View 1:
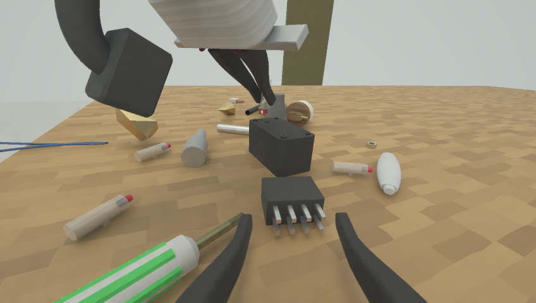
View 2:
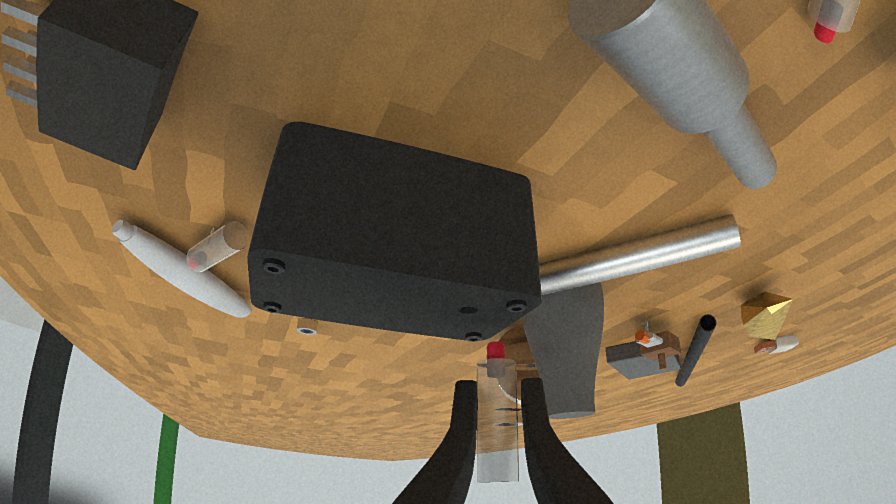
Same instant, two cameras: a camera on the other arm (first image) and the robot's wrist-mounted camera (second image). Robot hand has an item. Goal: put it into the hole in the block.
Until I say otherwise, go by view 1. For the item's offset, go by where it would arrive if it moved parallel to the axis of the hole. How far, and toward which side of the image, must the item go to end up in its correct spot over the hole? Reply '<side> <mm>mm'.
right 1.4mm
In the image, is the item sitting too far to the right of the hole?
No
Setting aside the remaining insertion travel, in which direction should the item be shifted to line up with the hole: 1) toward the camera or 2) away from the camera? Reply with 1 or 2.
1
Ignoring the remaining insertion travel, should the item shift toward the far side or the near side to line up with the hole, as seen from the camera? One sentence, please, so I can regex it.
It should shift toward the near side.
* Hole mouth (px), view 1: [266, 122]
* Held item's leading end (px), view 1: [265, 113]
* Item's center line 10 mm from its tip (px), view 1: [265, 103]
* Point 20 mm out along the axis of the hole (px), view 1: [267, 101]
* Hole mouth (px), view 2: [468, 310]
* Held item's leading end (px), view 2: [495, 343]
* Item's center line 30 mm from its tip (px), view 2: [498, 471]
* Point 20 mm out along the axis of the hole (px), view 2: [468, 396]
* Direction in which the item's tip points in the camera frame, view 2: [0.01, -0.88, 0.48]
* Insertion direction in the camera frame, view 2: [0.01, -0.88, 0.48]
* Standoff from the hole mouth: 6.3 mm
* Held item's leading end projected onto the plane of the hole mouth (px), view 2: [494, 318]
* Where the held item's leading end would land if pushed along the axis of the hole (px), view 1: [264, 119]
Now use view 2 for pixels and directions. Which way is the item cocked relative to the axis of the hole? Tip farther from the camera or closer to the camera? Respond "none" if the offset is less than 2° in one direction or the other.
none
